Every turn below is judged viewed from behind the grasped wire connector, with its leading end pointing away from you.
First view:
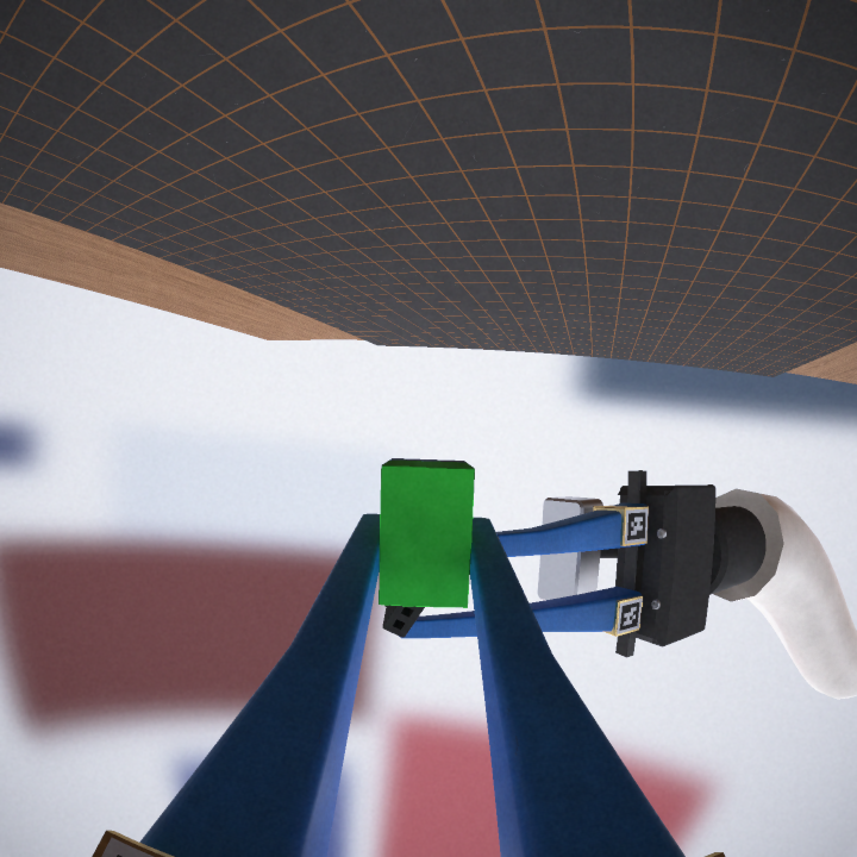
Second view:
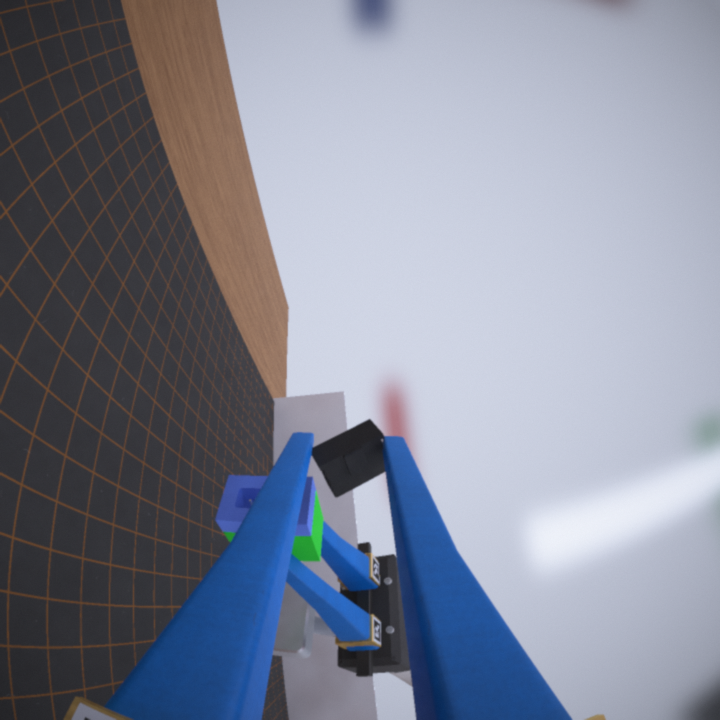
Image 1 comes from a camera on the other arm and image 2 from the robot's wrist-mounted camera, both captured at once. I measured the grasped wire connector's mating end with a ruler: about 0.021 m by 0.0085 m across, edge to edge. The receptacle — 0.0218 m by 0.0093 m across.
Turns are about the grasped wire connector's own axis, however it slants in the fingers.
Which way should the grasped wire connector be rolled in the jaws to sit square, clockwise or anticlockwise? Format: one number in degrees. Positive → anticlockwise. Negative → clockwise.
-27
